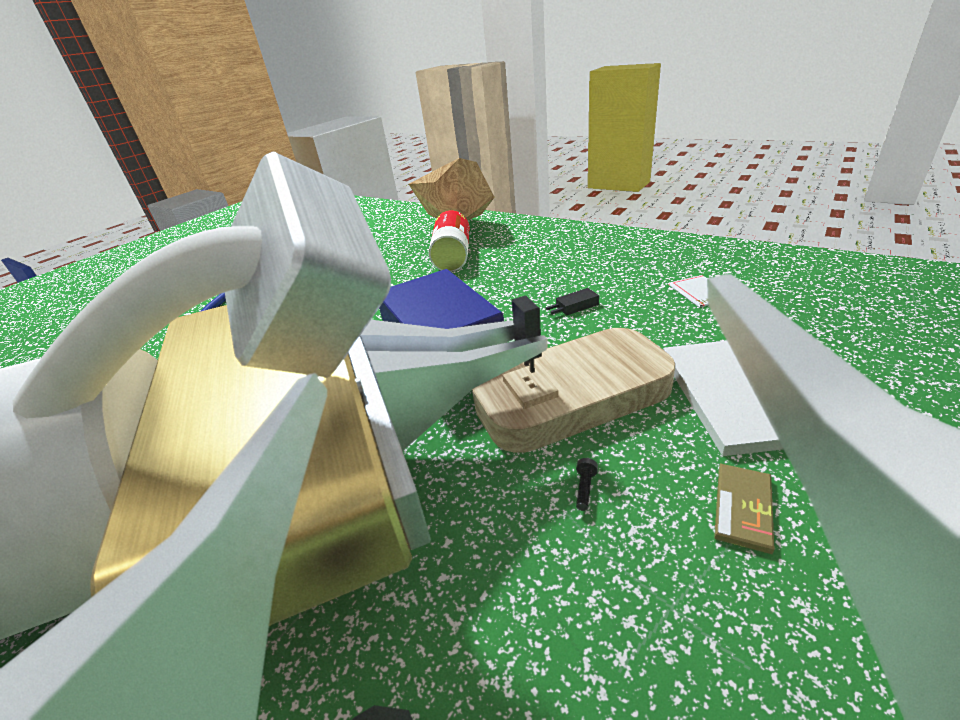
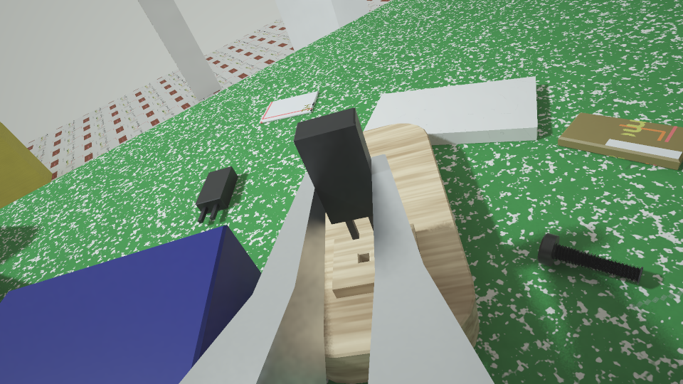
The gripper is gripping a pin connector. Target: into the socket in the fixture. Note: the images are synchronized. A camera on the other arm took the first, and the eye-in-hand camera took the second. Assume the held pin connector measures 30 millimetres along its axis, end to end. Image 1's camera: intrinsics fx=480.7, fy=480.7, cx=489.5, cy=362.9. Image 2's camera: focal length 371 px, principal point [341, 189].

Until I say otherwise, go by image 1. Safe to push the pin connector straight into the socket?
Yes. It's lined up and straight, so slide it straight in.
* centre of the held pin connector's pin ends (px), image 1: [529, 368]
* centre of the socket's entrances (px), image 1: [529, 382]
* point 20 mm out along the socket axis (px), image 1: [526, 341]
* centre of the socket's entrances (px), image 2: [374, 255]
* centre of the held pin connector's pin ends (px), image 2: [367, 234]
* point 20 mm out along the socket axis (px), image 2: [350, 192]
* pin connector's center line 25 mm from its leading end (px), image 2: [332, 143]
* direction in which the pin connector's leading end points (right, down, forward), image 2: [0.30, 0.74, 0.61]
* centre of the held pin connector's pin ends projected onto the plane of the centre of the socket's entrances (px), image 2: [374, 253]
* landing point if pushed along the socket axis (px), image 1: [530, 381]
